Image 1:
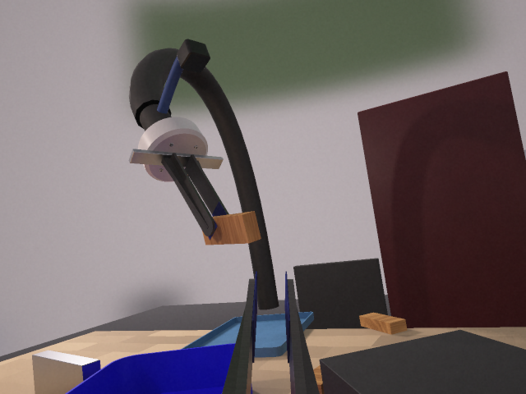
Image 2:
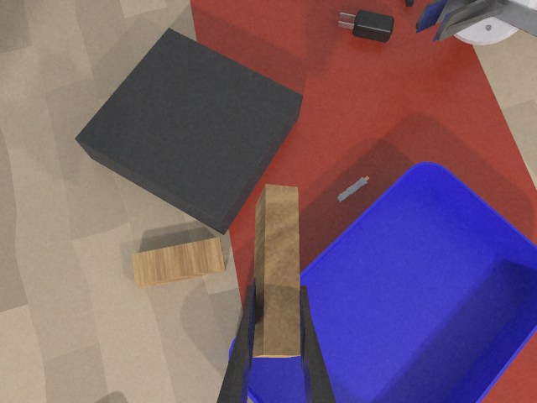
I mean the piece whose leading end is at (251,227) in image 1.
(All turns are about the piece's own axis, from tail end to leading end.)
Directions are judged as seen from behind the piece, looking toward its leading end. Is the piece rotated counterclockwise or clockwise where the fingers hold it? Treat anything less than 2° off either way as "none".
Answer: Clockwise
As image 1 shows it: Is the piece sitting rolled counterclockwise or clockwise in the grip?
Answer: Counterclockwise
